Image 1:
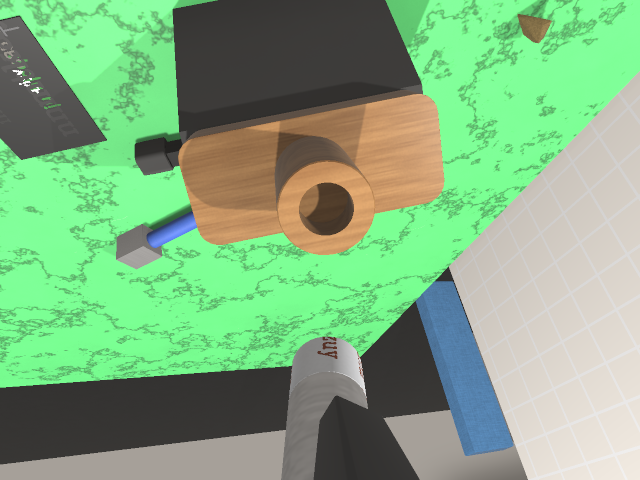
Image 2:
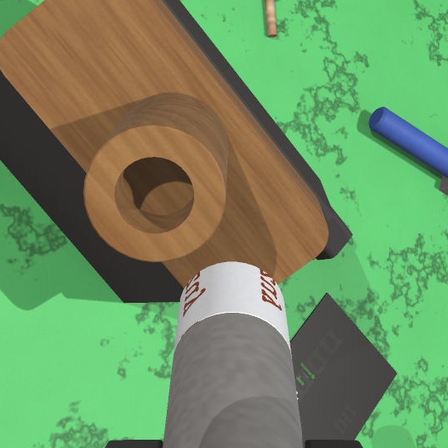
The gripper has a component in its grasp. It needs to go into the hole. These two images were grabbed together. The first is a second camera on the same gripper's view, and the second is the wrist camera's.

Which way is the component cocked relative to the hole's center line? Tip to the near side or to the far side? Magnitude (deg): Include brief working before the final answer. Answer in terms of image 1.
If it were straight, the component would be seen about 35° from end-on
It's seen about 32° from end-on
Its tail end leans 35 - 32 = 3° to the near side, so its tip points to the far side
Final answer: far side, 3 degrees

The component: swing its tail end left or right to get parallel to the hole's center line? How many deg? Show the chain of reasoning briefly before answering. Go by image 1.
Tip at [326, 366]
10 mm back along its center line: [327, 395]
If it were straight, that would be at [332, 397]
The difference has a component of 4.6 px left
At about 5.34 px/mm, that's 4.6 / 5.34 = 0.9 mm
Its tail end leans asin(0.9 / 10) = 5° that way, so its tip points right
Final answer: right, 5 degrees

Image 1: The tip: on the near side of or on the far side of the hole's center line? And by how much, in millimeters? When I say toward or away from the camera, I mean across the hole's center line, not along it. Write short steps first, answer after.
Image 1: tip at [326, 366], hole at [326, 209]
Image 2: tip at [231, 307], hole at [154, 195]
Let g be the gap along the axis, d the offset away from image 1's camera, and s the offset to the right in image 1
s ≈ -10.0 mm
In image 1 it looks 30.1 mm out along the axis: 0.31 g + 0.94 d + 0.1 s = 30.1
In image 2 it looks 10.6 mm out along the axis: 0.3 g - 0.85 d - 0.44 s = 10.6
Solving: g = 59.1 mm, d = 13.6 mm
Final answer: far side, 13.6 mm
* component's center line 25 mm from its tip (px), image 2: [233, 433]
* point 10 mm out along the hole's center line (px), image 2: [148, 210]
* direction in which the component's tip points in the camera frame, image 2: [-0.01, -0.30, 0.95]
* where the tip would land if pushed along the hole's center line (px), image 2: [233, 188]
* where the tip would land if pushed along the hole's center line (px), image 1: [306, 257]

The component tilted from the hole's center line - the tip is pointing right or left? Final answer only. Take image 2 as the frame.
left

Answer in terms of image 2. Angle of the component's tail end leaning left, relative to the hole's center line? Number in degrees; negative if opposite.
-2

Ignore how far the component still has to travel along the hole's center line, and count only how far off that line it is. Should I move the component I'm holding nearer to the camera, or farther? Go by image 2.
I should move it farther.

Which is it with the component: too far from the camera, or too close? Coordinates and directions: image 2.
Too close to the camera, 4.9 mm.

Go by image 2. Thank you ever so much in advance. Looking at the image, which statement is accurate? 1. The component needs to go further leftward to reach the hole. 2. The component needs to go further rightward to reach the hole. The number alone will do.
1

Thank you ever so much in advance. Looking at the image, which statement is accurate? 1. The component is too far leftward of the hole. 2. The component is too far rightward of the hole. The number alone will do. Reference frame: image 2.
2
